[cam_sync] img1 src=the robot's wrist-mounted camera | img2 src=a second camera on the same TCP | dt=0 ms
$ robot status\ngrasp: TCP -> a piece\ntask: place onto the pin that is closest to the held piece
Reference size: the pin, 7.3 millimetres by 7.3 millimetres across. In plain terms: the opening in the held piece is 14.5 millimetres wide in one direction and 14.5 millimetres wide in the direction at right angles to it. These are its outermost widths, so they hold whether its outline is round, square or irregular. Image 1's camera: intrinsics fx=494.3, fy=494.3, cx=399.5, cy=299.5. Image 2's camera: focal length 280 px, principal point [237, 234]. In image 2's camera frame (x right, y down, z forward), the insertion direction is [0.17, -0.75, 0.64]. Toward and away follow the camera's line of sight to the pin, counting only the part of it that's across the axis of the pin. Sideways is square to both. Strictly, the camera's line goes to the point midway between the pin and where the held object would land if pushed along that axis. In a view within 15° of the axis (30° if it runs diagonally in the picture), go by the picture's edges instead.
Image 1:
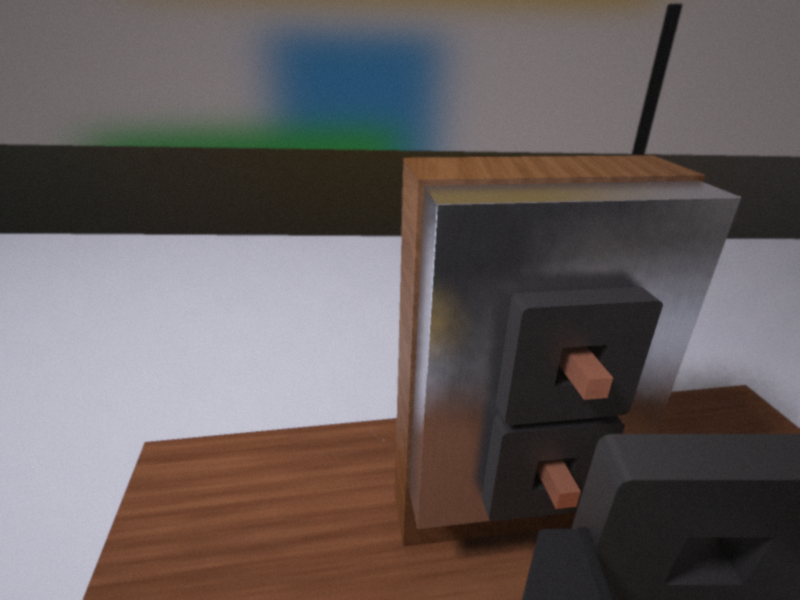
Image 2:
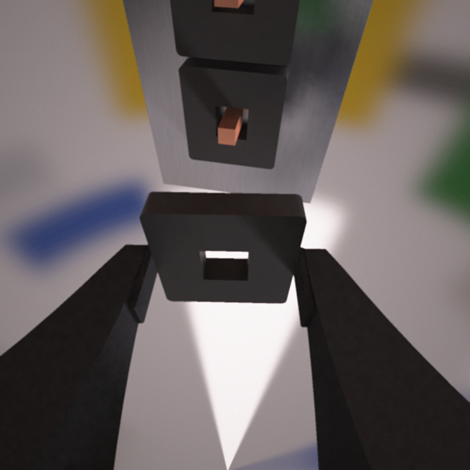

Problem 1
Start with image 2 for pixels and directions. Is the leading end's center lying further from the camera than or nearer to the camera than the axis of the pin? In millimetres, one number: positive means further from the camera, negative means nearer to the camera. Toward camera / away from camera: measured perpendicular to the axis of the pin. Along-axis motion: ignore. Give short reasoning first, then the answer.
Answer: Image 2: leading end at [226, 244], pin at [226, 136]
Image 1: leading end at [689, 513], pin at [598, 388]
Let g be the gap along the axis, d the offset away from image 2's camera, and s the offset to the right in image 2
s ≈ 11.7 mm
In image 2 it looks 31.5 mm out along the axis: 0.54 g + 0.84 d - 0.07 s = 31.5
In image 1 it looks 27.5 mm out along the axis: 0.75 g - 0.39 d - 0.53 s = 27.5
Solving: g = 48.7 mm, d = 7.2 mm
=> 7.2
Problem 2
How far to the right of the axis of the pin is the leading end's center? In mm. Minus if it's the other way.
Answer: 11.7
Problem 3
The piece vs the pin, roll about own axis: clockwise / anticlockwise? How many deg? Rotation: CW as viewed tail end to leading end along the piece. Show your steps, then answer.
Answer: Across its leading end, its midline runs from [161, 242] to [291, 245]
Matched to the pin, that would run from [161, 241] to [291, 246]
So it's rolled about 2° anticlockwise
=> Anticlockwise, 2°
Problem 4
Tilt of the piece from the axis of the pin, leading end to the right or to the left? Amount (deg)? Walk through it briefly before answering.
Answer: Leading end at [226, 244]
10 mm back along its center line: [224, 268]
If it were straight, that would be at [220, 268]
The difference has a component of 4.1 px to the right
At about 3.22 px/mm, that's 4.1 / 3.22 = 1.3 mm
Its tail end leans asin(1.3 / 10) = 7° that way, so its leading end points to the left
=> Left, 7°
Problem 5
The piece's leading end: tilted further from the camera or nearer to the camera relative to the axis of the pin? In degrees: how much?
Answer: Further, 5°
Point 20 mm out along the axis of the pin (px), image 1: [637, 438]
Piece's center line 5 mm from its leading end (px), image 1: [703, 538]
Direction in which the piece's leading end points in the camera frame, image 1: [0.00, -0.53, 0.85]
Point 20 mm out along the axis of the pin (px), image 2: [216, 164]
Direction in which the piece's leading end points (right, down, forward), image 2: [0.02, -0.72, 0.69]
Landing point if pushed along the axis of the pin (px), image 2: [247, 159]
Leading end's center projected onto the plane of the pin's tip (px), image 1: [573, 363]
